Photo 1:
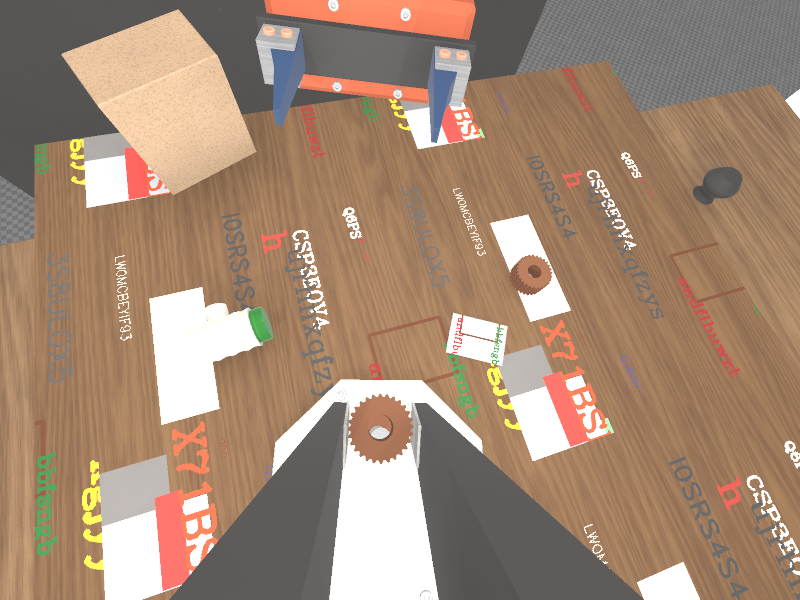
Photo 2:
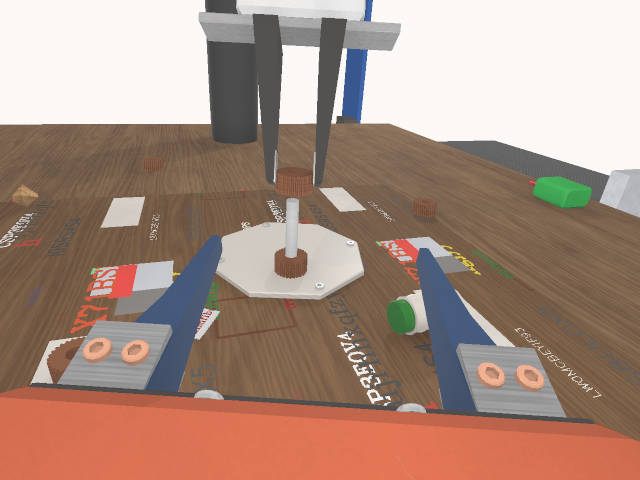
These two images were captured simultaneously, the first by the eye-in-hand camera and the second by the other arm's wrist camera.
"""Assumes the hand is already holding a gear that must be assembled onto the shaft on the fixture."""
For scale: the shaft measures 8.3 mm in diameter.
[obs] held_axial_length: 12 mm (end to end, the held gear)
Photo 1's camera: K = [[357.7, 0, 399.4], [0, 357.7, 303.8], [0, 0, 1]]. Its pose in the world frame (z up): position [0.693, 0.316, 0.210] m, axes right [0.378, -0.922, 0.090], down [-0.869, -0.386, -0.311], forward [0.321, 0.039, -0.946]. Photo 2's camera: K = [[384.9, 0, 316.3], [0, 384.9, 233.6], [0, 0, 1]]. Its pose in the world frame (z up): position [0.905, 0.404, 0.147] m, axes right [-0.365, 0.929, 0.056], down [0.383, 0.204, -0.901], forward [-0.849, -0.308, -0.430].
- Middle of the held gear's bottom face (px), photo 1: (379, 426)
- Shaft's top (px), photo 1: (380, 438)
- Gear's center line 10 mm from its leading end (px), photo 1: (380, 427)
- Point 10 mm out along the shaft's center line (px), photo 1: (381, 439)
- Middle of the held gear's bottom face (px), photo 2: (294, 190)
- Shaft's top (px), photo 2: (292, 200)
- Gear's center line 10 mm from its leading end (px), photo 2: (294, 175)
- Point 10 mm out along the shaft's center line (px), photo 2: (293, 185)
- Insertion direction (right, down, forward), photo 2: [-0.06, 0.90, 0.43]
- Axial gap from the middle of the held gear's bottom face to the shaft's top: 0.008 m
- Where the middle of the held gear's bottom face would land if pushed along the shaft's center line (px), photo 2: (293, 202)
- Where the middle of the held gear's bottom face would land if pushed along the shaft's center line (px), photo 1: (379, 426)

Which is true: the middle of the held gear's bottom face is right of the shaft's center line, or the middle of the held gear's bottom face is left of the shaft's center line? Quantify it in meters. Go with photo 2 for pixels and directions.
Right, 0.001 m

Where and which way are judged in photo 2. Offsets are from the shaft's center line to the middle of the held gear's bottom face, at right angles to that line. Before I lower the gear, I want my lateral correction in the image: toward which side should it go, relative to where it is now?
The left.

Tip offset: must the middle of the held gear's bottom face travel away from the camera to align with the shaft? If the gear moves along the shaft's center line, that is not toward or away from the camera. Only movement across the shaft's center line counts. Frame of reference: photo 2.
Yes

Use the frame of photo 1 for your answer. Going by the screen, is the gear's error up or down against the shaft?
The error is up on the screen.

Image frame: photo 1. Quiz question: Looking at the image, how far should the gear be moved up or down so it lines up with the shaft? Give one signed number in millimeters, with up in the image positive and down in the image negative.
-5 mm

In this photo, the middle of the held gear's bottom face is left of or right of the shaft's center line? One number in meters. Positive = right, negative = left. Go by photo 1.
-0.001

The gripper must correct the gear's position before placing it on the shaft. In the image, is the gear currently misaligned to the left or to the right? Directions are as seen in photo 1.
To the left
